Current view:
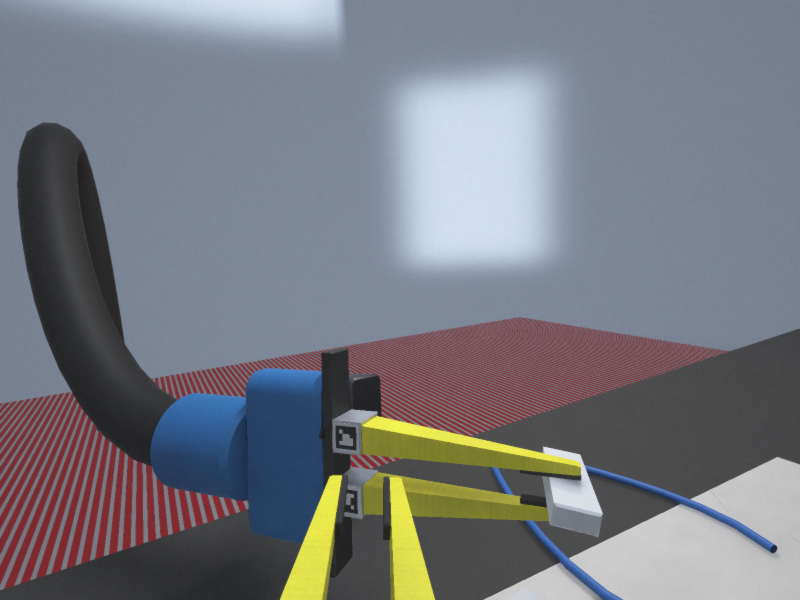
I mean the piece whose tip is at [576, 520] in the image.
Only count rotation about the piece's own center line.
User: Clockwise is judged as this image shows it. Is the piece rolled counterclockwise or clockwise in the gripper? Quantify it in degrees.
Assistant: 9° clockwise
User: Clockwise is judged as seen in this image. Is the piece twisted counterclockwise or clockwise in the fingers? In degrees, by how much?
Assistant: 9° clockwise
